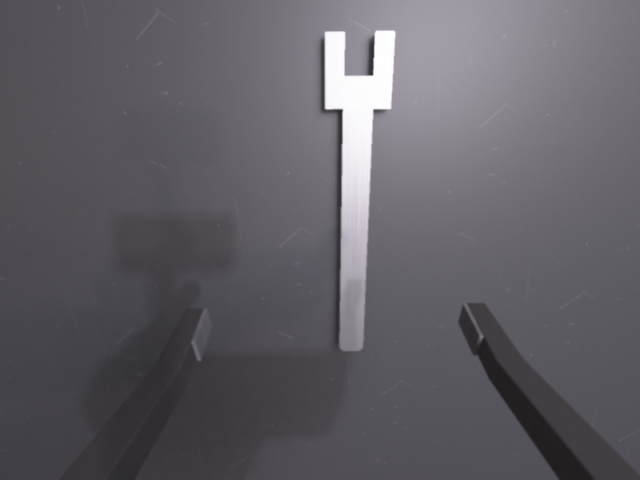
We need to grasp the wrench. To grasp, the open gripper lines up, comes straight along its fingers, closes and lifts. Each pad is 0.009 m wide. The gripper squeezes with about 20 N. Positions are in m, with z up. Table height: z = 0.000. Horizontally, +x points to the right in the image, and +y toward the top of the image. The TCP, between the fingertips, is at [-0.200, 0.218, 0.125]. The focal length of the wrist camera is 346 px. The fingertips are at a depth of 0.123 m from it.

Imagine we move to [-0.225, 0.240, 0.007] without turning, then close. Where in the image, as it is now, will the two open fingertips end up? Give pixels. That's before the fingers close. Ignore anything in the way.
[221, 194] and [356, 191]

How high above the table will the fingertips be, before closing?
0.007 m

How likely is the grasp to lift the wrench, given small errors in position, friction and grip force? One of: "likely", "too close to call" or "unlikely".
unlikely

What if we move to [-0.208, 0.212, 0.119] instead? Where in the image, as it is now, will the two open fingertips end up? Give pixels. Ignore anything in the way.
[194, 323] and [430, 318]

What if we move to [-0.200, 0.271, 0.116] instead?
[202, 161] and [470, 155]

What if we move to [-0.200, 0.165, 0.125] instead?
[222, 432] and [443, 428]

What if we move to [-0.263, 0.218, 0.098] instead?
[81, 285] and [288, 281]

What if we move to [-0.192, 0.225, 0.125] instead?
[229, 299] and [484, 294]

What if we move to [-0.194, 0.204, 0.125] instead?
[229, 348] and [471, 344]

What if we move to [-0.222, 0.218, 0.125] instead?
[147, 317] and [397, 312]

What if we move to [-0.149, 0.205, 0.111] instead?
[348, 325] and [568, 321]
